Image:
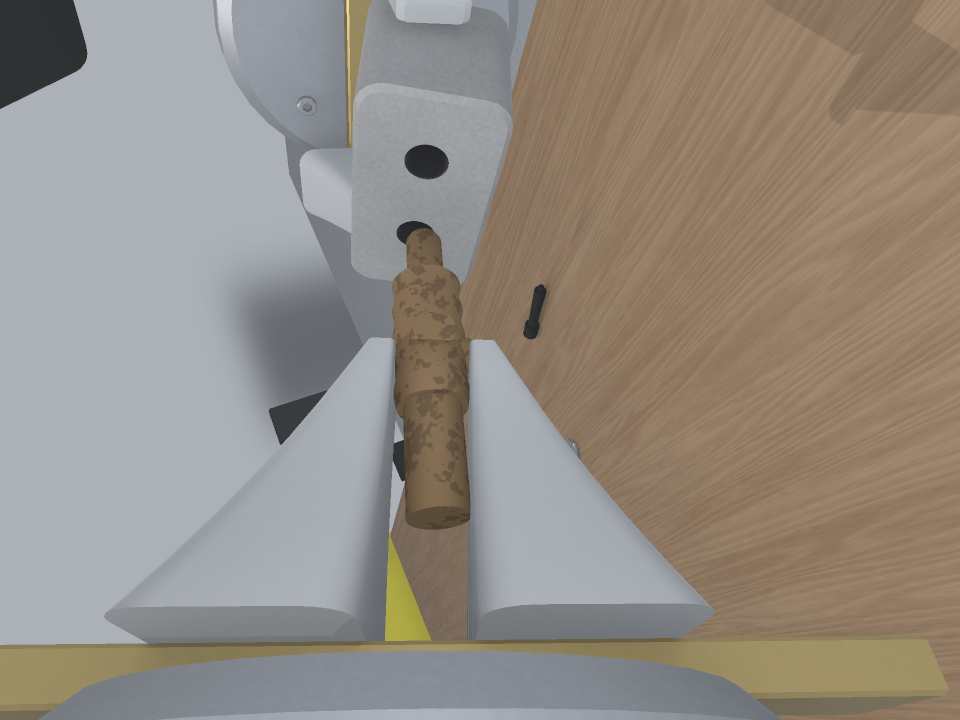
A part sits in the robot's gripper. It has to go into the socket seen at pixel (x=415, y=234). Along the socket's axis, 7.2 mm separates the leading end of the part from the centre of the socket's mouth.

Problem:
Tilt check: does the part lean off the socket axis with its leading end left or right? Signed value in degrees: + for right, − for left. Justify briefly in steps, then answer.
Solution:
Leading end at (423, 238)
50 mm back along its center line: (437, 487)
If it were straight, that would be at (408, 498)
The difference has a component of 27.3 px right
At about 6.91 px/mm, that's 27.3 / 6.91 = 4.0 mm
Its tail end leans asin(4.0 / 50) = 5° that way, so its leading end points left
So: -5
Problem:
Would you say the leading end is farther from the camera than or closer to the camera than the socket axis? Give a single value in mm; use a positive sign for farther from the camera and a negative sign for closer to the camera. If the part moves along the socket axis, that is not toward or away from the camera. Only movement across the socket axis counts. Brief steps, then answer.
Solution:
Leading end at (423, 238), socket at (415, 234)
Gap along the axis ≈ 7.2 mm
Pushed straight in, it lands at (425, 210)
Its miss has a component of 24.8 px closer to the camera
Scale that way ≈ 3.43 px/mm
Offset = 24.8 / 3.43 = 7.2 mm
So: -7.2
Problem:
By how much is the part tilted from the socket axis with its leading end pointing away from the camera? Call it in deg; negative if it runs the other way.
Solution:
5
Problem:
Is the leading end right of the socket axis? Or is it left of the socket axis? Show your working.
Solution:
Leading end at (423, 238), socket at (415, 234)
Gap along the axis ≈ 7.2 mm
Pushed straight in, it lands at (425, 210)
Its miss has a component of 8.1 px right
Scale that way ≈ 5.01 px/mm
Offset = 8.1 / 5.01 = 1.6 mm
So: right
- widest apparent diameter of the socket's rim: 37 px
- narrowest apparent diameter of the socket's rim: 24 px
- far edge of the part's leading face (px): (422, 249)
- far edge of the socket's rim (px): (414, 246)
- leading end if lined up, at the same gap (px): (413, 262)
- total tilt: 7°
